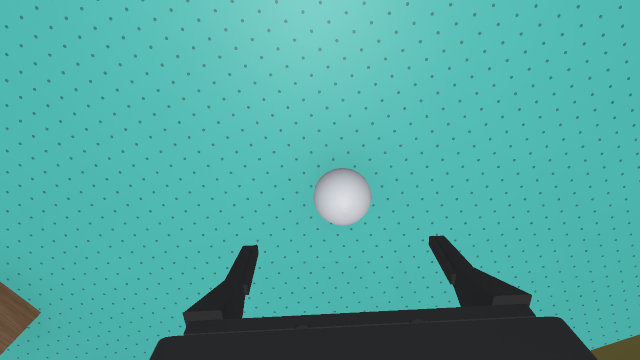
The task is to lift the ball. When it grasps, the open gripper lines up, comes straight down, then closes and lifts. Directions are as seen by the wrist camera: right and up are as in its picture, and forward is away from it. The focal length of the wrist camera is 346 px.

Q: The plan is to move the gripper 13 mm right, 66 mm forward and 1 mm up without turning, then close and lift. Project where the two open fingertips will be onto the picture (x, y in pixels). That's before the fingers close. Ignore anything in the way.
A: [295, 227] and [416, 221]

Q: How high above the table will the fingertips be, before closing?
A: 23 mm

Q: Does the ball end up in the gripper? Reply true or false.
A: false

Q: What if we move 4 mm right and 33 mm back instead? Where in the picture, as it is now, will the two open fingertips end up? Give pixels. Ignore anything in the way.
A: [253, 266] and [467, 255]

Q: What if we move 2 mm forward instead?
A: [259, 247] and [427, 239]

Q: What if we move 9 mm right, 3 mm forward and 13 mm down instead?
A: [279, 274] and [446, 265]

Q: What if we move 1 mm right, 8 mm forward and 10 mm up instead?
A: [262, 224] and [424, 216]
